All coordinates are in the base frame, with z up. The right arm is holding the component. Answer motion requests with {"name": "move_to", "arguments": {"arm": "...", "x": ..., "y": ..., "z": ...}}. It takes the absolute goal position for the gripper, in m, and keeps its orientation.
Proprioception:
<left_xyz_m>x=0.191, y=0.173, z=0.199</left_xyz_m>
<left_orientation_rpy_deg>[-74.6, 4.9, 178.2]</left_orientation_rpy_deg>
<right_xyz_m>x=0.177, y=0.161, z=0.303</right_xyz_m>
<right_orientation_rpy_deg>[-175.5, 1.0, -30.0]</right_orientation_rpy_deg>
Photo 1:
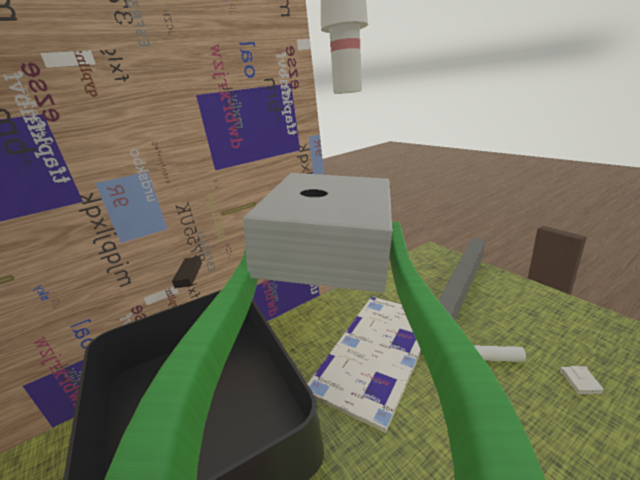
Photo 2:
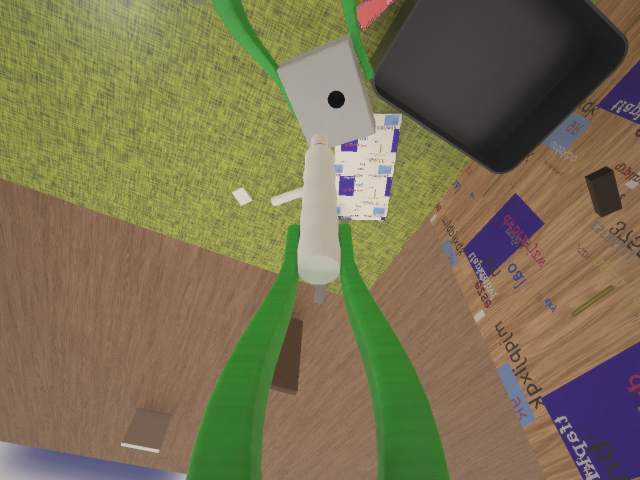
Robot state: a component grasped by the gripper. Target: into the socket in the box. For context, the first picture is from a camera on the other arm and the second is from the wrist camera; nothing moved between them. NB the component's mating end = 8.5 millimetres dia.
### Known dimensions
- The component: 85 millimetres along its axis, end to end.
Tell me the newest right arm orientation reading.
[-175.5, 1.0, -30.0]

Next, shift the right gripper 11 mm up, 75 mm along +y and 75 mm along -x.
{"name": "move_to", "arguments": {"arm": "right", "x": 0.102, "y": 0.236, "z": 0.314}}
